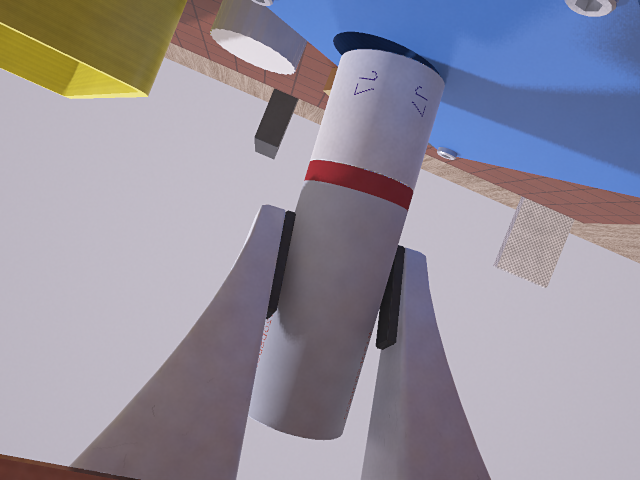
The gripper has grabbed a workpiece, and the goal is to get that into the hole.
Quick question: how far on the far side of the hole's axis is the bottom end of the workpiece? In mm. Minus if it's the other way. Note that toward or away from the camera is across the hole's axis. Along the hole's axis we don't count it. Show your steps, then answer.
Tip at [392, 72], hole at [386, 61]
Gap along the axis ≈ 1.1 mm
Pushed straight in, it lands at [394, 67]
Its miss has a component of 1.5 px away from the camera
Scale that way ≈ 1.72 px/mm
Offset = 1.5 / 1.72 = 0.9 mm
Final answer: 0.9
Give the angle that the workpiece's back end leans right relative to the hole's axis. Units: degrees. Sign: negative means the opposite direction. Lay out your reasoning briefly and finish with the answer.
Tip at [392, 72]
50 mm back along its center line: [319, 317]
If it were straight, that would be at [296, 308]
The difference has a component of 24.9 px right
At about 5.14 px/mm, that's 24.9 / 5.14 = 4.8 mm
Its back end leans asin(4.8 / 50) = 6° that way, so its tip points left
Final answer: 6
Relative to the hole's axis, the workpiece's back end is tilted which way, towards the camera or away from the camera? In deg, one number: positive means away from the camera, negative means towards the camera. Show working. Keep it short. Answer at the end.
If it were straight, the workpiece would be seen about 72° from end-on
It's seen about 71° from end-on
Its back end leans 72 - 71 = 1° towards the camera, so its tip points away from the camera
Final answer: -1
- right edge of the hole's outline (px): [439, 83]
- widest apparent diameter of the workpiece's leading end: 107 px
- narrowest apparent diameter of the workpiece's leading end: 37 px
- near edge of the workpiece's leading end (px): [400, 53]
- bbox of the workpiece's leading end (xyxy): [341, 47, 445, 93]
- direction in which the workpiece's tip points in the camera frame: [0.29, -0.96, 0.03]
